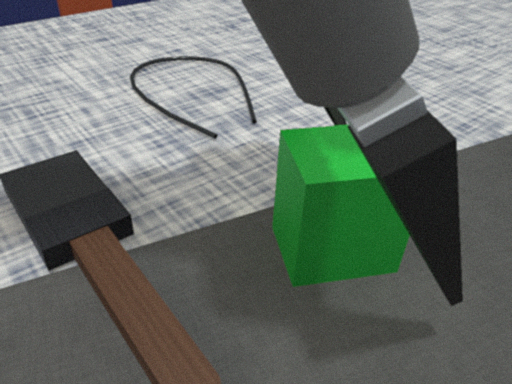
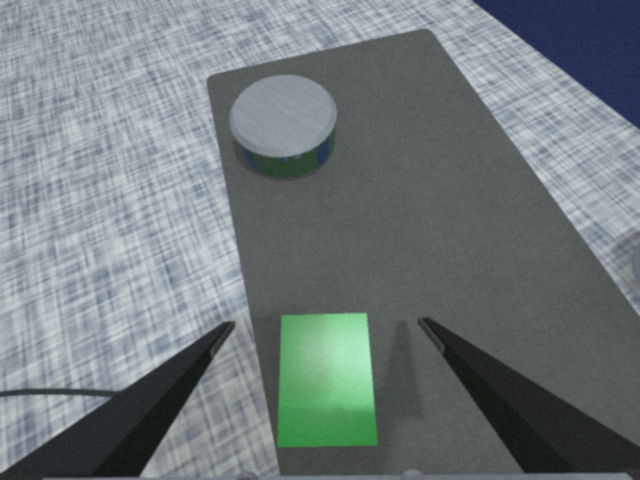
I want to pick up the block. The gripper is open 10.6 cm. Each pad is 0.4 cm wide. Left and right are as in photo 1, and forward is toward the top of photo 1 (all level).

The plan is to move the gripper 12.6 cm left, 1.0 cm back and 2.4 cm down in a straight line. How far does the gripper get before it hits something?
About 9.5 cm
